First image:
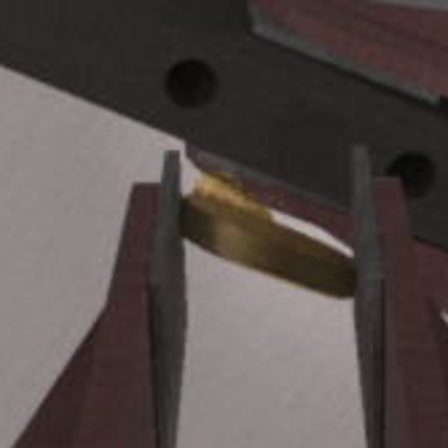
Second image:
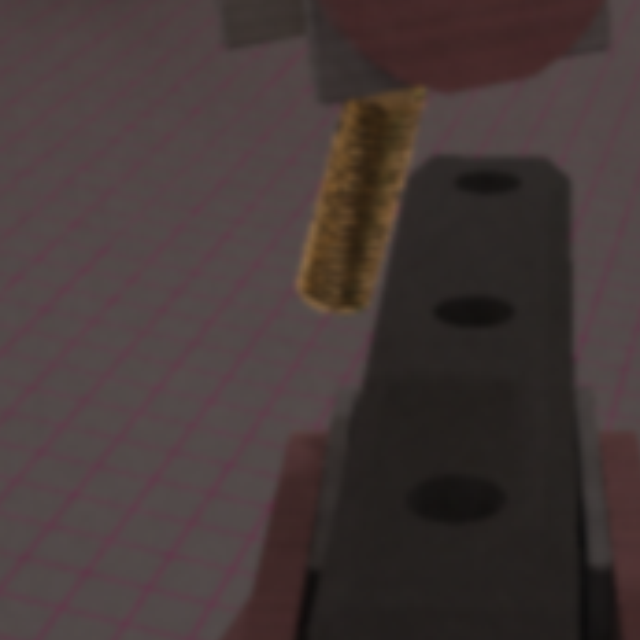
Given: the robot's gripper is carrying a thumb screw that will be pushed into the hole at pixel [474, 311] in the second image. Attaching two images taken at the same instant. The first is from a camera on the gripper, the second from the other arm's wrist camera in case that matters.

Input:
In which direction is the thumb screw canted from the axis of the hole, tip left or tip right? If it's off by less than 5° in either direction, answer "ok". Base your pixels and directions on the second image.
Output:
Left
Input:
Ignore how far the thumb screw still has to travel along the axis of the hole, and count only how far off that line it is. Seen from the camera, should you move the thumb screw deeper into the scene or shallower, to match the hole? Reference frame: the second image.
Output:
Deeper
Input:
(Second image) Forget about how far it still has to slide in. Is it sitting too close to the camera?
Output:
Yes
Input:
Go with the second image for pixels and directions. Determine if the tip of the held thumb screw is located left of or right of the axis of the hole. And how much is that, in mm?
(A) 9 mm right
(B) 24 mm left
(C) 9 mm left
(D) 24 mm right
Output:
C
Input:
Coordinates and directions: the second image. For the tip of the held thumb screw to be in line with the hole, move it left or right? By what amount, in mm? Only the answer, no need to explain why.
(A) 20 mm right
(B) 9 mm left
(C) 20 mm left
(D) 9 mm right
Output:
D
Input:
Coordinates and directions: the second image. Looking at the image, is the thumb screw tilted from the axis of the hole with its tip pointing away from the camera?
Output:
Yes
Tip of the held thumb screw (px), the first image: [214, 192]
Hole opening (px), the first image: [191, 84]
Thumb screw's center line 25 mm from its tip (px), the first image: [277, 255]
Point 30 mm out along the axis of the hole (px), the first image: [197, 205]
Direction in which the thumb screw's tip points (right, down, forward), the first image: [-0.27, -0.06, 0.96]
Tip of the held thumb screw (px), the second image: [332, 295]
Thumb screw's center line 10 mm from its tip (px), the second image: [368, 160]
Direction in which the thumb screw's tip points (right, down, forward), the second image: [-0.25, 0.88, 0.39]
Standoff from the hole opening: 4 mm
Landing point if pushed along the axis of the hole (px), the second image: [334, 349]
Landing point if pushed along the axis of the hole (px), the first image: [213, 177]
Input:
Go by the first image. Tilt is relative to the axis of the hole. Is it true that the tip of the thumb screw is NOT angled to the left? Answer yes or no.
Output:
no
